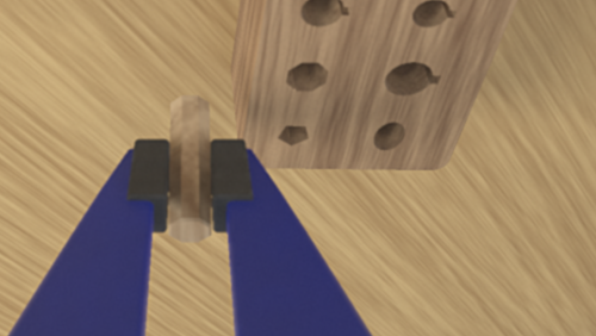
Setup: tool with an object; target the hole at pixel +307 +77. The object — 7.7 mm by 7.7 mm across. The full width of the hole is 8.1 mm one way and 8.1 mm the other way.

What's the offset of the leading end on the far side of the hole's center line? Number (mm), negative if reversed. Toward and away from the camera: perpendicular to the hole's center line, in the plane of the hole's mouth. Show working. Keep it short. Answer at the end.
Leading end at (189, 106), hole at (307, 77)
Gap along the axis ≈ 1.5 mm
Pushed straight in, it lands at (189, 101)
Its miss has a component of 10.5 px away from the camera
Scale that way ≈ 3.43 px/mm
Offset = 10.5 / 3.43 = 3.1 mm
Answer: 3.1

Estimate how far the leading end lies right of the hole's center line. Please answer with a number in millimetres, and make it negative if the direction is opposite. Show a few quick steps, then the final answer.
Leading end at (189, 106), hole at (307, 77)
Gap along the axis ≈ 1.5 mm
Pushed straight in, it lands at (189, 101)
Its miss has a component of 119.4 px left
Scale that way ≈ 5.0 px/mm
Offset = 119.4 / 5.0 = 23.9 mm
Answer: -23.9

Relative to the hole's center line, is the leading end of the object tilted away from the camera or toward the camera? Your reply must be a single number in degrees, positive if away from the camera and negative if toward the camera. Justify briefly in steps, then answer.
Leading end at (189, 106)
20 mm back along its center line: (190, 187)
If it were straight, that would be at (194, 185)
The difference has a component of 2.1 px away from the camera
At about 3.32 px/mm, that's 2.1 / 3.32 = 0.6 mm
Its back end leans asin(0.6 / 20) = 2° that way, so its leading end points toward the camera
Answer: -2

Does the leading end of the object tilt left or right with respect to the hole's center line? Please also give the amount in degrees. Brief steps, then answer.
Leading end at (189, 106)
20 mm back along its center line: (190, 187)
If it were straight, that would be at (194, 185)
The difference has a component of 4.6 px left
At about 5.35 px/mm, that's 4.6 / 5.35 = 0.9 mm
Its back end leans asin(0.9 / 20) = 3° that way, so its leading end points right
Answer: right, 3 degrees
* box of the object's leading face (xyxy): [172, 95, 207, 117]
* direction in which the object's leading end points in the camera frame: [0.00, -0.74, 0.67]
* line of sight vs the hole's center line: 46 degrees
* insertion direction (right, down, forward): [-0.04, -0.72, 0.70]
